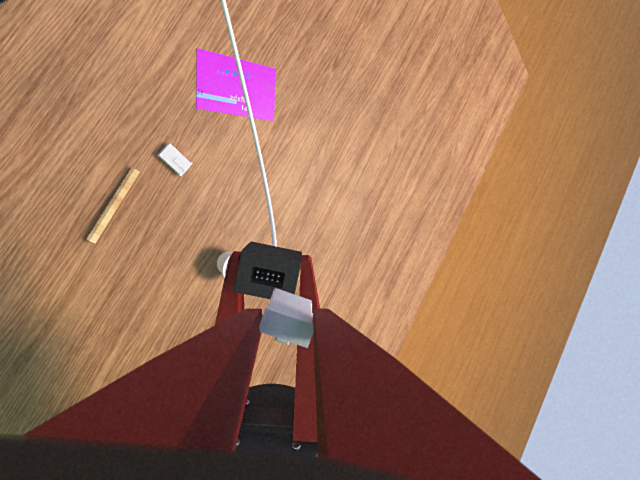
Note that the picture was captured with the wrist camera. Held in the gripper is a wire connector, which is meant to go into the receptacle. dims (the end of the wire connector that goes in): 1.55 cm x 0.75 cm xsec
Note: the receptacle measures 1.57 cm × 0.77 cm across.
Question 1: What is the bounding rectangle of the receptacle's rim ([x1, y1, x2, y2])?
[249, 266, 285, 288]

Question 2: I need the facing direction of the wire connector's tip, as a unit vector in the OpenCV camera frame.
[-0.01, -0.14, 0.99]

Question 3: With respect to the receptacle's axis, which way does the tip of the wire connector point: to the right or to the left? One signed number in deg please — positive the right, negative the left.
0

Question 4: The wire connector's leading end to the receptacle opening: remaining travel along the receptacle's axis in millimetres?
Hard to tell from nearly end-on: probably 17 to 35 mm. A side view would settle it.

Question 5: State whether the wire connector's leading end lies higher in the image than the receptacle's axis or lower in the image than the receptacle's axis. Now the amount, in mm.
lower, 3.2 mm

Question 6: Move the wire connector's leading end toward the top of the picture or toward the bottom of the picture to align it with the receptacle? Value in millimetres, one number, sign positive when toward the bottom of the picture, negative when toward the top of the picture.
-3.2

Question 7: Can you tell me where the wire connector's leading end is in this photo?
(290, 302)

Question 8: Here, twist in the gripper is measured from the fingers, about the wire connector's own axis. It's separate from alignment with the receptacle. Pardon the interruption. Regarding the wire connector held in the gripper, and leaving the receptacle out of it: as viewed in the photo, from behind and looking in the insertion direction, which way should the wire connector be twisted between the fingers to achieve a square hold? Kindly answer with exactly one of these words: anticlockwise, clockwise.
anticlockwise

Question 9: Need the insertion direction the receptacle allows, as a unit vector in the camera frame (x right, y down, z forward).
[-0.01, -0.14, 0.99]

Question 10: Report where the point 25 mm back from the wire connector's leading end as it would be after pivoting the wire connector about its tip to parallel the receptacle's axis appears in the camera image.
(286, 326)

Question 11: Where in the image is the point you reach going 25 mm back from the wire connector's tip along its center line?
(286, 326)

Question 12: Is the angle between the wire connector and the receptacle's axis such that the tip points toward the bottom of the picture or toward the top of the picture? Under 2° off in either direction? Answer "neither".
neither

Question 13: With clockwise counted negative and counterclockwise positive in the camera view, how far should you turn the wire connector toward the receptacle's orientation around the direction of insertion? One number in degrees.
+8°

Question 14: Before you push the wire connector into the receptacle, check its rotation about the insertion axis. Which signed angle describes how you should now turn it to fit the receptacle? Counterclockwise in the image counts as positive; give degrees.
+8°

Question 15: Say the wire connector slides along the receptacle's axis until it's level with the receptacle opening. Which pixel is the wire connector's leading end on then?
(292, 284)

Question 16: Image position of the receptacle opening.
(267, 277)
